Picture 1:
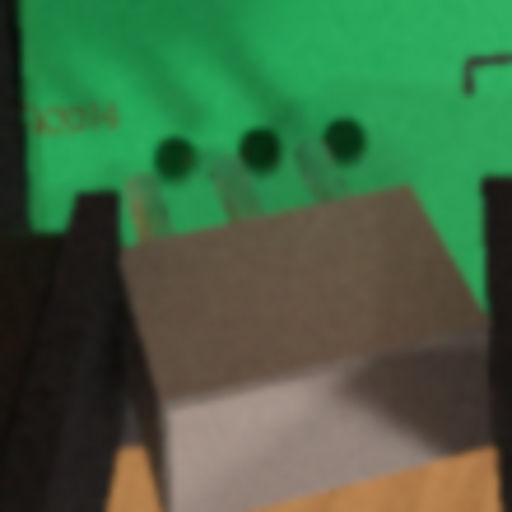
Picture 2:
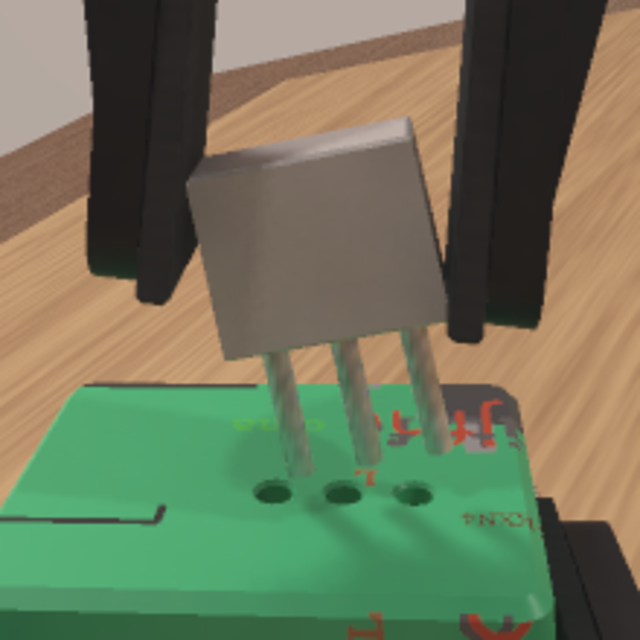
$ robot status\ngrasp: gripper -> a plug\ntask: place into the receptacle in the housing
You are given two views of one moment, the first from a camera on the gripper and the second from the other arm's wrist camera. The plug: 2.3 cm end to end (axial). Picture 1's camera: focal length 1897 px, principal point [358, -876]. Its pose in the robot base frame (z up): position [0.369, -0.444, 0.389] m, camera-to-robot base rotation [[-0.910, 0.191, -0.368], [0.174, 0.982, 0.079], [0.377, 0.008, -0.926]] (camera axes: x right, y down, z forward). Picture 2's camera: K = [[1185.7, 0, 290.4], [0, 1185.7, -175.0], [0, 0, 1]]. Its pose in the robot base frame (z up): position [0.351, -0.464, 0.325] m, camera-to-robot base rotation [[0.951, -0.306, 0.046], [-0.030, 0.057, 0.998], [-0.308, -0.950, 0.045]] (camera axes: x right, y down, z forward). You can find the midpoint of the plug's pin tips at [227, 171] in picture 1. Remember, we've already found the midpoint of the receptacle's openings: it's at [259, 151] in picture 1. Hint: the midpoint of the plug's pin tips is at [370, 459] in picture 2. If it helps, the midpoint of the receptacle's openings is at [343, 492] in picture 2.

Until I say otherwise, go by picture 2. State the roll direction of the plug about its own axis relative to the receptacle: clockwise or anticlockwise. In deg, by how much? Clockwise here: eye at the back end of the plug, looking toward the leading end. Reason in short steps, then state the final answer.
Across its leading end, its midline runs from [289, 473] to [452, 445]
Matched to the receptacle, that would run from [289, 473] to [452, 445]
So it's rolled about 0°
So: 0 degrees
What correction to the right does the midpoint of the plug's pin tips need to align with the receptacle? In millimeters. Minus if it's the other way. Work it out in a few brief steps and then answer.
Leading end at [370, 459], receptacle at [343, 492]
Gap along the axis ≈ 2.6 mm
Pushed straight in, it lands at [371, 496]
Its miss has a component of 27.5 px to the right
Scale that way ≈ 13.87 px/mm
Offset = 27.5 / 13.87 = 2.0 mm
So: -2.0
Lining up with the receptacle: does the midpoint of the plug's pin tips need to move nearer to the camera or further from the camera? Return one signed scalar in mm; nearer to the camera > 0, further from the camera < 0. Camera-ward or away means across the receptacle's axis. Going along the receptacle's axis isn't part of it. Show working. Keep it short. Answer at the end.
Picture 2: leading end at [370, 459], receptacle at [343, 492]
Picture 1: leading end at [227, 171], receptacle at [259, 151]
Let g be the gap along the axis, d the offset away from picture 2's camera, and s the offset to the right in picture 2
s ≈ 2.0 mm
In picture 2 it looks 2.0 mm out along the axis: 0.87 g + 0.48 d - 0.01 s = 2.0
In picture 1 it looks 0.7 mm out along the axis: 0.49 g + 0.87 d + 0.01 s = 0.7
Solving: g = 2.7 mm, d = -0.8 mm
So: -0.8
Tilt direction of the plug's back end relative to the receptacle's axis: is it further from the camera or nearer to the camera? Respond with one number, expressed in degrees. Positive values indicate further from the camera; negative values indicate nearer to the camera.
+1
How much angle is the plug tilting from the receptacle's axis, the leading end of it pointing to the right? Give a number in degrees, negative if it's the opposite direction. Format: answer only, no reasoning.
+10
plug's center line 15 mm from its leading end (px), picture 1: [292, 327]
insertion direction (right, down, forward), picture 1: [-0.11, -0.01, 0.99]
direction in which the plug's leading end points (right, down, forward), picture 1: [-0.29, 0.00, 0.96]
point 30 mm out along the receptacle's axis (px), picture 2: [325, 77]
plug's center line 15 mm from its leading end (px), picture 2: [324, 254]
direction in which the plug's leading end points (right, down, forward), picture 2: [0.22, 0.98, -0.03]
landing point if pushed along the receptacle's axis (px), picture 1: [225, 146]
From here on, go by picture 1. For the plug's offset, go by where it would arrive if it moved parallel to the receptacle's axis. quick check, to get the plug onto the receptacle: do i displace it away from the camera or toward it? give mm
away from the camera, 0.6 mm
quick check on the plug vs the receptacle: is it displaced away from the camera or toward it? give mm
toward the camera, 0.6 mm
